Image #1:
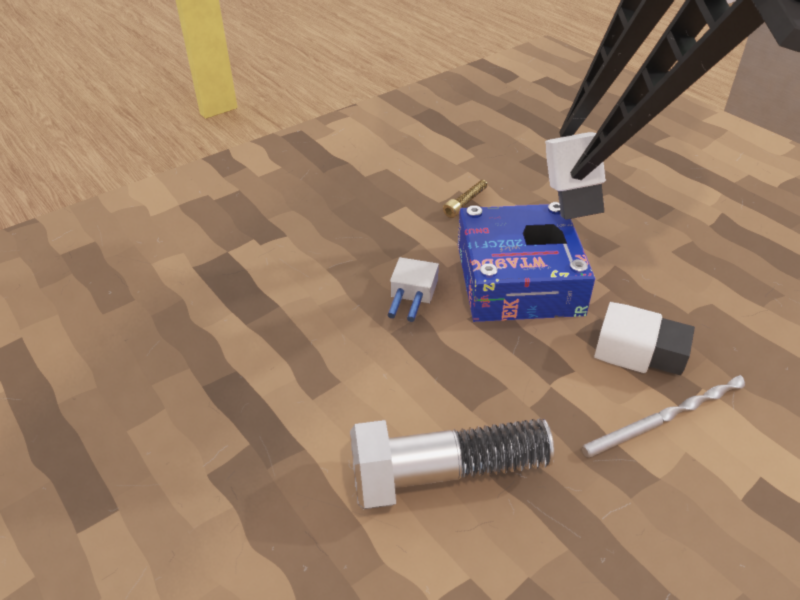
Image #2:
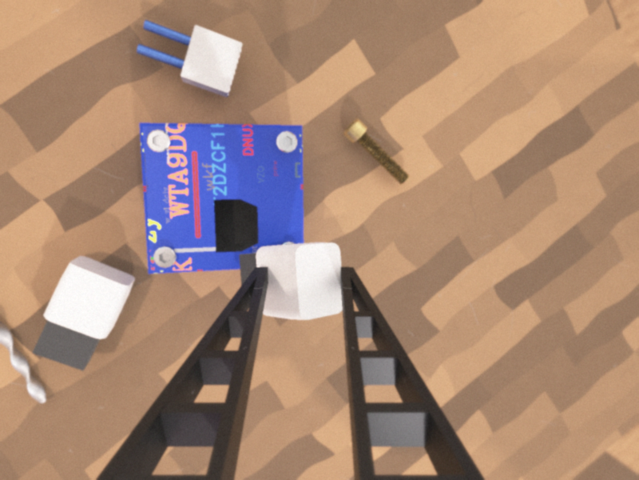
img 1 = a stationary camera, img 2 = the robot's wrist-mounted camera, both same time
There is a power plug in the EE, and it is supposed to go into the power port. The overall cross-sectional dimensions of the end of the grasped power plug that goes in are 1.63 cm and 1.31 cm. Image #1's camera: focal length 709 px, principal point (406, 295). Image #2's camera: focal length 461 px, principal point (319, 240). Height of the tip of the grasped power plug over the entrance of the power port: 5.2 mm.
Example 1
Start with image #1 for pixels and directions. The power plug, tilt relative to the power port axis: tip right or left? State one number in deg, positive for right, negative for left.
+17
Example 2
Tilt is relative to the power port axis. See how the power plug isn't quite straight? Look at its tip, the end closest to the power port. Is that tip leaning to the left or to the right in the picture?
Right
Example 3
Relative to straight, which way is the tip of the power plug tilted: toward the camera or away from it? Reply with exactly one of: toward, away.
toward
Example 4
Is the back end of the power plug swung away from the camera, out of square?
Yes
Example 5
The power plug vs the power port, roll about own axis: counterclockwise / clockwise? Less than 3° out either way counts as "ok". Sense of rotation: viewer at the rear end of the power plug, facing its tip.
ok
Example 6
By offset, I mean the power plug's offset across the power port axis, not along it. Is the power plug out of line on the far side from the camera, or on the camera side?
On the far side from the camera, 11 mm.
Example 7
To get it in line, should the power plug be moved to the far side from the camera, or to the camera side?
To the camera side, 11 mm.
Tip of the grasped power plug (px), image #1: (580, 213)
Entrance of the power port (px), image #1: (543, 234)
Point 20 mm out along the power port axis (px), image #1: (549, 194)
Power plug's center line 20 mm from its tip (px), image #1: (575, 166)
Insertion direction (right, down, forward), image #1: [0.00, 0.74, 0.67]
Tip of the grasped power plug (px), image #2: (258, 278)
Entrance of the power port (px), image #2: (236, 225)
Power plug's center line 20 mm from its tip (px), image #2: (295, 279)
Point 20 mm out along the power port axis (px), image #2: (239, 233)
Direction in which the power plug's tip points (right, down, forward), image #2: [-0.62, 0.05, 0.78]
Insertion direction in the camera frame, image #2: [-0.21, -0.13, 0.97]
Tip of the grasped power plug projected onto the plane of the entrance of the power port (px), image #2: (257, 274)
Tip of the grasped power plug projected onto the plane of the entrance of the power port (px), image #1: (578, 223)
